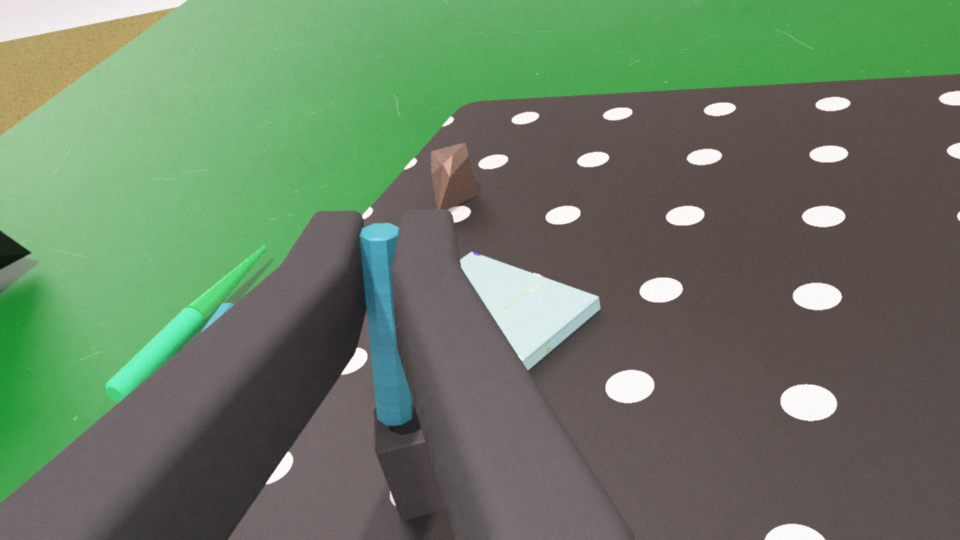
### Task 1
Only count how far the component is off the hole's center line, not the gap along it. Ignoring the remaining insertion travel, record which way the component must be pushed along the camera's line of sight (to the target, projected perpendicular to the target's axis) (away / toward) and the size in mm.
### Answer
Toward, 2 mm

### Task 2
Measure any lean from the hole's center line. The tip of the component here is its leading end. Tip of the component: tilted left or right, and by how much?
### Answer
Left by 12°

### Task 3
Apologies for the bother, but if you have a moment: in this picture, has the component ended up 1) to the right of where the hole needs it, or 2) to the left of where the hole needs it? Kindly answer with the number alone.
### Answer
2

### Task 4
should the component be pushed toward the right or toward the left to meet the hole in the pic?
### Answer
toward the right

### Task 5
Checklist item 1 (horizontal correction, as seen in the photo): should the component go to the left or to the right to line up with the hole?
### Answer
Right
